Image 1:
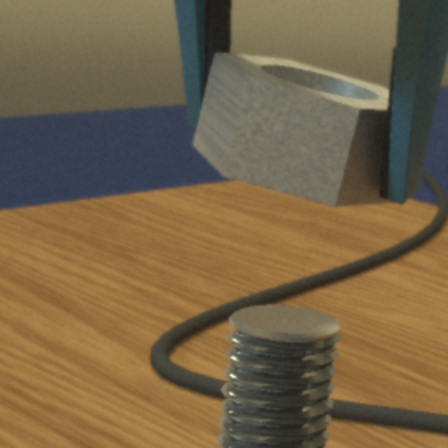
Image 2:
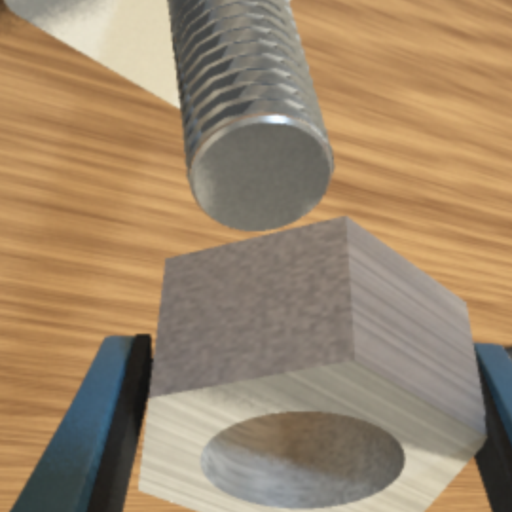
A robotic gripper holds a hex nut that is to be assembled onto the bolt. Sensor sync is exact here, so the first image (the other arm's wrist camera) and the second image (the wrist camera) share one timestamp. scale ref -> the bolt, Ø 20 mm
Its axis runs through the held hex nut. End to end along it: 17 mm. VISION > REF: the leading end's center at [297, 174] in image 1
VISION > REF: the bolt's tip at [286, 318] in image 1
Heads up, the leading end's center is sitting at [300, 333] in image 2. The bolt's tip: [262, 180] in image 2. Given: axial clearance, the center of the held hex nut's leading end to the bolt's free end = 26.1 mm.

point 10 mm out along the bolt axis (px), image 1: [292, 264]
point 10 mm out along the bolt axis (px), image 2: [272, 234]
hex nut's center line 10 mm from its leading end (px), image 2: [301, 407]
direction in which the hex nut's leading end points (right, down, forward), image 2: [0.01, -0.84, 0.55]
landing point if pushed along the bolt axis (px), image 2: [268, 180]
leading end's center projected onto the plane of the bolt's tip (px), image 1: [282, 317]

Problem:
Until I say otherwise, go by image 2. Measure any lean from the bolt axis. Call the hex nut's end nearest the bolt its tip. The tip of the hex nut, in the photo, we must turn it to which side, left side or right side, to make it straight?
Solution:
left

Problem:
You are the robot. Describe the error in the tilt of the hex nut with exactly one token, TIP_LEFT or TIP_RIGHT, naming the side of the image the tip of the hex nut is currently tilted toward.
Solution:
TIP_RIGHT

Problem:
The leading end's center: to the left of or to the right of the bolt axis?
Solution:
right

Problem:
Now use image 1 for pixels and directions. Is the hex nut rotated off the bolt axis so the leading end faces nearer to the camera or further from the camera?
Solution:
further

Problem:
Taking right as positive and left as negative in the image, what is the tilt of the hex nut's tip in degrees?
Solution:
-7.6°
